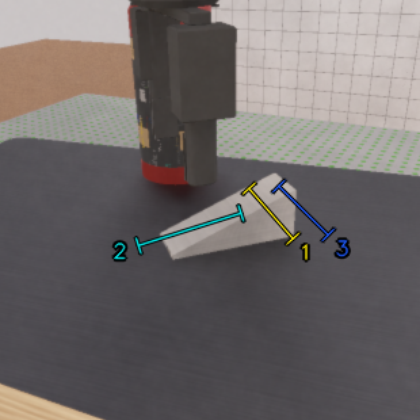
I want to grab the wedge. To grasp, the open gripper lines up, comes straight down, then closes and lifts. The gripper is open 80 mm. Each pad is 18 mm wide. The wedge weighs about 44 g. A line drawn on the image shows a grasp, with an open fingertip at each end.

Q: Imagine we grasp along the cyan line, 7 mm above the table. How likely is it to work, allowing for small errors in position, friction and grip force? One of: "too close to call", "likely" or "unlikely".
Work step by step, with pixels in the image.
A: Open fingertips: [138, 245] and [241, 213]
Way in: a finger hits the wedge at [258, 182].
Answer: unlikely
